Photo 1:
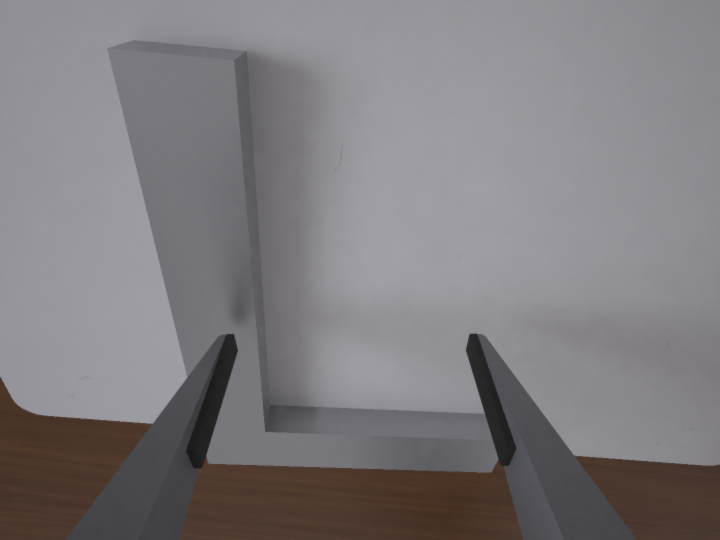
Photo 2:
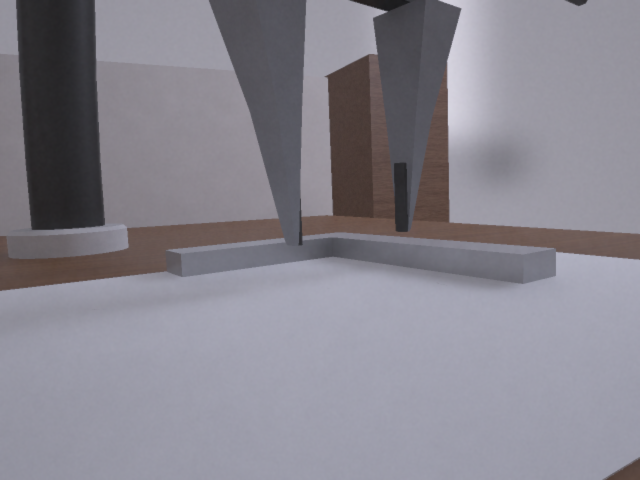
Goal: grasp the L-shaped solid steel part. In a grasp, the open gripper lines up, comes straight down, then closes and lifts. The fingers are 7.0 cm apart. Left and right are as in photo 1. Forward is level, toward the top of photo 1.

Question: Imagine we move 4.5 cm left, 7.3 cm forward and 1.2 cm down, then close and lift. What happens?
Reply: It swings in the fingers, since they grip too far from its center of mass.
